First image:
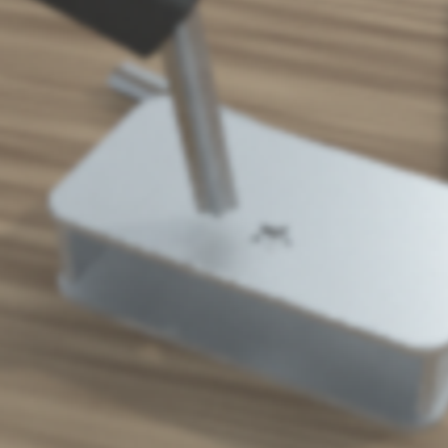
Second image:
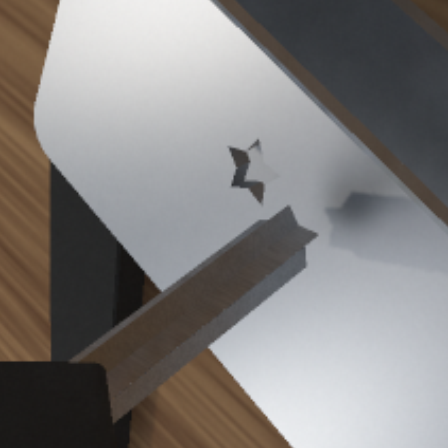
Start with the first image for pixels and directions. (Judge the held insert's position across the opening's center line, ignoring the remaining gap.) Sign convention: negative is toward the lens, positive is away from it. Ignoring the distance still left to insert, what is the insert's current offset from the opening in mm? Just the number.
4
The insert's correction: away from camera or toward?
Toward the camera.
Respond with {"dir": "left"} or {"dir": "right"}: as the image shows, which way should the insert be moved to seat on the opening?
{"dir": "right"}
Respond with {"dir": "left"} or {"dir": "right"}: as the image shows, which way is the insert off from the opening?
{"dir": "left"}
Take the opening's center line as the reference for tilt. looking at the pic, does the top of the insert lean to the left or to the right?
left
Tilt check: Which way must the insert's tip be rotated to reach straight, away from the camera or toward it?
The tip must be rotated 2° away from the camera.
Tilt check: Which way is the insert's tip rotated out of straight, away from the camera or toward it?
The tip is rotated 2° toward the camera.
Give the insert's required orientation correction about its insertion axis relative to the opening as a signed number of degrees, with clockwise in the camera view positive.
13°
